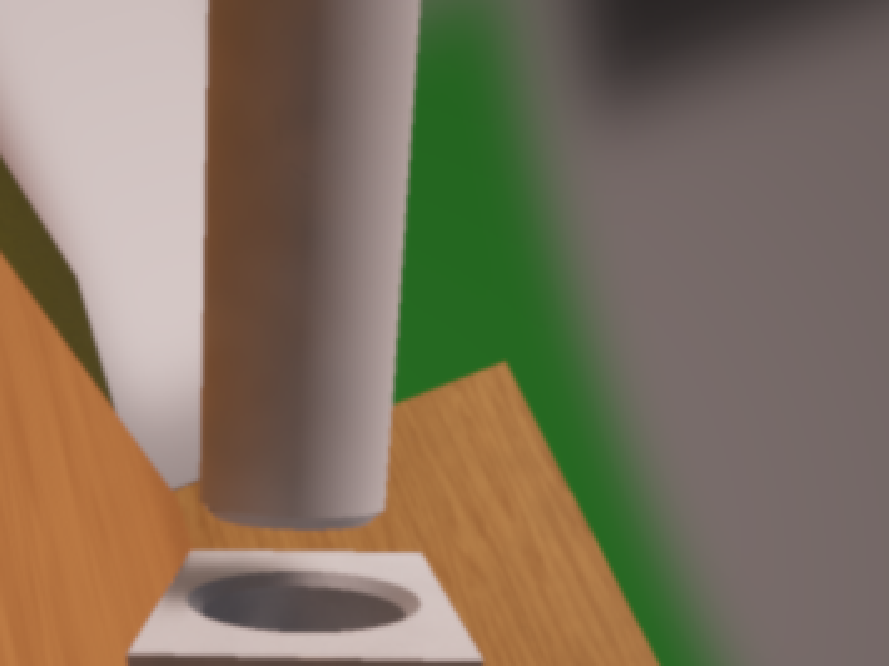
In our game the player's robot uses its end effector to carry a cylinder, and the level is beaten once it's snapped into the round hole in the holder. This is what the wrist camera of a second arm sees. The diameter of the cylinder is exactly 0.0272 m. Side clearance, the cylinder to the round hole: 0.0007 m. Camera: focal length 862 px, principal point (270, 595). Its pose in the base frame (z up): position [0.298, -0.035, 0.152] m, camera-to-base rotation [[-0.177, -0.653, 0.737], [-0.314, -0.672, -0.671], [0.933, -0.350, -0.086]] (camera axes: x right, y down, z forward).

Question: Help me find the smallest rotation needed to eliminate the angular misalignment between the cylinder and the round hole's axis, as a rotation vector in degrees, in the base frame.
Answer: [-2, 1, 1]

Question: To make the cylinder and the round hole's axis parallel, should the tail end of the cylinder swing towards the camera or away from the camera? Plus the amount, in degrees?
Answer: 1° towards

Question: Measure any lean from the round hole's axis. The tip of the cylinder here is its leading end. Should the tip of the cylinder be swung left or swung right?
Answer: It should be swung right.

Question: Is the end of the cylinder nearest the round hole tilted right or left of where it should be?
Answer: left

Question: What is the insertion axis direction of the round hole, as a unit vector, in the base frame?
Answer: [-0.43, -0.82, -0.37]

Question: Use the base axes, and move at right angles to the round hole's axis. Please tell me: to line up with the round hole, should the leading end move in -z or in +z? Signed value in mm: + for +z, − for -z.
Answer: 1

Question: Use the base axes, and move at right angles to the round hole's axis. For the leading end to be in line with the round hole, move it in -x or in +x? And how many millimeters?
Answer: 9 mm -x

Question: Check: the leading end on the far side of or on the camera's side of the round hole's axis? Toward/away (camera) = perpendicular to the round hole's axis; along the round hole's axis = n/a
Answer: Far side

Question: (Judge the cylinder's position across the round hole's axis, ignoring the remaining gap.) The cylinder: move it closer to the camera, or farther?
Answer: Closer
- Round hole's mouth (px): (303, 598)
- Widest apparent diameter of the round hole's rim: 206 px
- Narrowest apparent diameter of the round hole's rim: 55 px
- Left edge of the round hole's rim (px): (201, 596)
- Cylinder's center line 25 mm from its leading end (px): (298, 340)
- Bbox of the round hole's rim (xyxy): [200, 573, 406, 628]
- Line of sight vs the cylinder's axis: 81°
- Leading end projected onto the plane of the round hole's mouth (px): (290, 580)
